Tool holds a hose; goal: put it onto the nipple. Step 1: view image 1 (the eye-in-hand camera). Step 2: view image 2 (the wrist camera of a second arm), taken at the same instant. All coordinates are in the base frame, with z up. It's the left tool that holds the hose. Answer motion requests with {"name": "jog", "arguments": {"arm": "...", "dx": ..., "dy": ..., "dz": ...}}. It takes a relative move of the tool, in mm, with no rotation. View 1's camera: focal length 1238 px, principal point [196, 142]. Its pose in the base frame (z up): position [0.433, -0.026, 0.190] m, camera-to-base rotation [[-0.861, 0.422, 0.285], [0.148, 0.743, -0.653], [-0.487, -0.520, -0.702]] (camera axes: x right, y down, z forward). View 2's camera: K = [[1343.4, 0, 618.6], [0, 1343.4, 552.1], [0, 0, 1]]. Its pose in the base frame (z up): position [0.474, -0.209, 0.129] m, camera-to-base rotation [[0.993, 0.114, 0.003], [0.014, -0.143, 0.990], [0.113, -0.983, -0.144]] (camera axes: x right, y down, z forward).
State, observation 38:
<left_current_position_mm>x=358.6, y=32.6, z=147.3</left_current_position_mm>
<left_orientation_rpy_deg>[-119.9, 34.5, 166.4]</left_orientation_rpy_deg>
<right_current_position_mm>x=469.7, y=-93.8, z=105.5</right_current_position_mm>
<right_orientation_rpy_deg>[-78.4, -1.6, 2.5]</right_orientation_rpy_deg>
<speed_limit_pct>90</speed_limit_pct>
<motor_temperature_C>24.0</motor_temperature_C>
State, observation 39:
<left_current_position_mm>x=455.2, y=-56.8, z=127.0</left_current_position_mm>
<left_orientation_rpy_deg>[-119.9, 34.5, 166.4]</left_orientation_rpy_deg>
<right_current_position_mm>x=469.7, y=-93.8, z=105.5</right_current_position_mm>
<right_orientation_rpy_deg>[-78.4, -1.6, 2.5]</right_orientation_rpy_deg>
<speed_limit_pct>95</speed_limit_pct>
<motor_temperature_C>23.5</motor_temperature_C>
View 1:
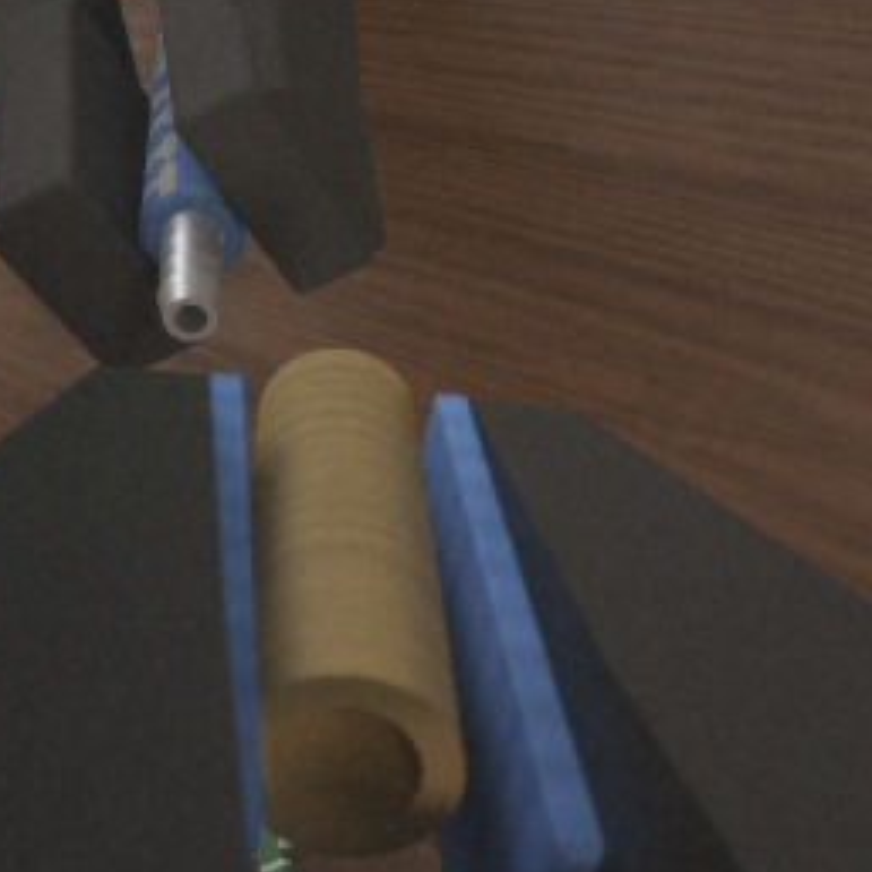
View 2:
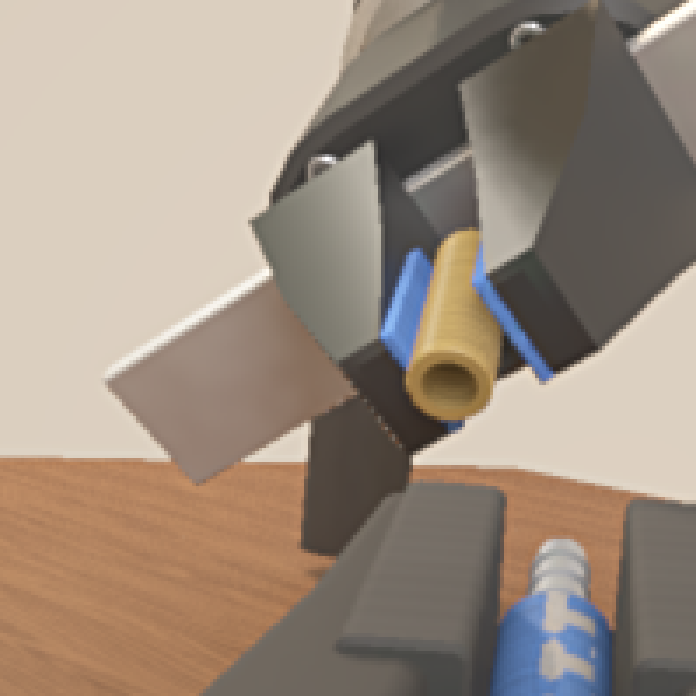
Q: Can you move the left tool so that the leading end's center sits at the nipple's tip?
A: {"name": "jog", "arguments": {"arm": "left", "dx": 15.0, "dy": -21.0, "dz": -14.2}}
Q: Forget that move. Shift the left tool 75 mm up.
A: {"name": "jog", "arguments": {"arm": "left", "dx": 0.0, "dy": 0.0, "dz": 75.0}}
